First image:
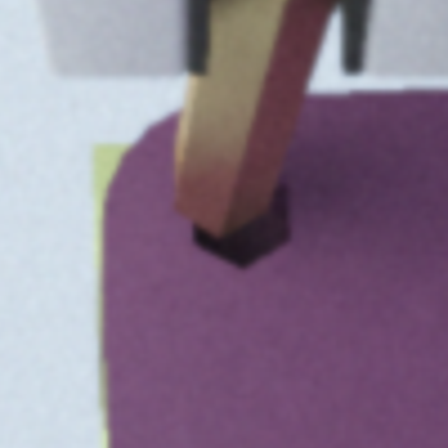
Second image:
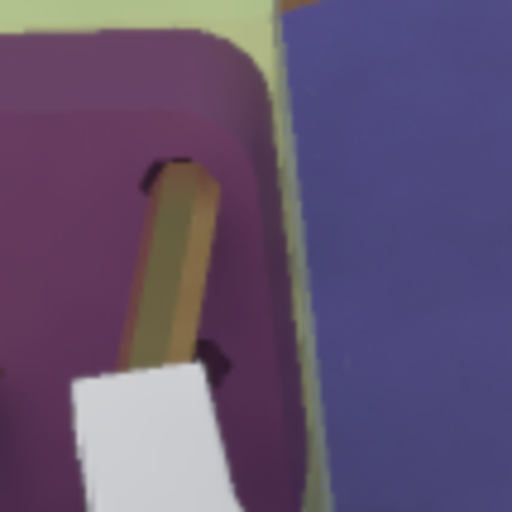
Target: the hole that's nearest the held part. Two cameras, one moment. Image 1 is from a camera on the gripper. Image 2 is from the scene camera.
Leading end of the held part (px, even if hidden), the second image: (186, 185)

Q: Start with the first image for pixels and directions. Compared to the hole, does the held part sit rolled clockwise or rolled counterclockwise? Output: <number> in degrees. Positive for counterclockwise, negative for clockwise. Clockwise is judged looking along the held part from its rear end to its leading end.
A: -2
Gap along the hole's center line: 2.8 mm

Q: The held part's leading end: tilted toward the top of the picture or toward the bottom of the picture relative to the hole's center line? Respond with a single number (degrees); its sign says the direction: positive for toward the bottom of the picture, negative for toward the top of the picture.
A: 0

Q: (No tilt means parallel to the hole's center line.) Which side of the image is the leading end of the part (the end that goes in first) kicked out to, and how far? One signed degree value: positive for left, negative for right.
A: 3°

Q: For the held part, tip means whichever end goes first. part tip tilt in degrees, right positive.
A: -3
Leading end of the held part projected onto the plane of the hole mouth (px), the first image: (219, 193)
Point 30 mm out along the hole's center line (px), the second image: (147, 317)
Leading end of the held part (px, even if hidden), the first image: (219, 186)

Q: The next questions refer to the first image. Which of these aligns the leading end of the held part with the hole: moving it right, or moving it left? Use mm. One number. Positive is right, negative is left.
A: 2.0

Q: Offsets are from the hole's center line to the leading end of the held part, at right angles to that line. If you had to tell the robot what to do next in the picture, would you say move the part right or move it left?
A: I'd say move it right.
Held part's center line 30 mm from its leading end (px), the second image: (160, 326)

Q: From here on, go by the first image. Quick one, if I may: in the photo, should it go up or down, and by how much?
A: Down, 2.0 mm

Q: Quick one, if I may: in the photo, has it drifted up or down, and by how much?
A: Up, 2.0 mm
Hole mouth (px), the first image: (240, 215)
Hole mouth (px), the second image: (174, 185)
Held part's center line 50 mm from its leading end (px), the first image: (261, 18)
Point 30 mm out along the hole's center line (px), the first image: (248, 132)
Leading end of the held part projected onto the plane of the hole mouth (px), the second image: (188, 173)

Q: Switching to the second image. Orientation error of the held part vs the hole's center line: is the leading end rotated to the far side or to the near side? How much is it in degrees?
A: Near side, 3 deg

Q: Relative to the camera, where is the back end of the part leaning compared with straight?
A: Away from the camera
